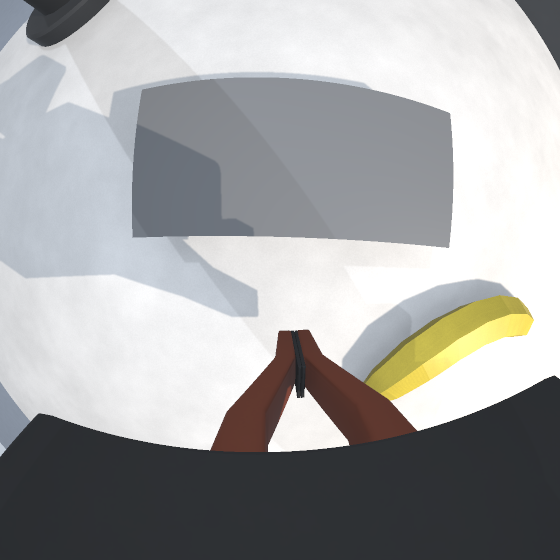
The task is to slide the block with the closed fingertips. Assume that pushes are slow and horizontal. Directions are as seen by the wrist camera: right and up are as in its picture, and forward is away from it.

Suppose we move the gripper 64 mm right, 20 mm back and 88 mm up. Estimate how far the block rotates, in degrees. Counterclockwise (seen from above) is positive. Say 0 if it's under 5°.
32

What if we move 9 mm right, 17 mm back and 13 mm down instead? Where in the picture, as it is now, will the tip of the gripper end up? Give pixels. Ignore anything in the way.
[317, 383]

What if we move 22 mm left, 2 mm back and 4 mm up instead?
[245, 335]

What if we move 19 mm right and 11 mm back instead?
[340, 349]

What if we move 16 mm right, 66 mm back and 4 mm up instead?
[384, 400]

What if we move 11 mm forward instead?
[292, 338]
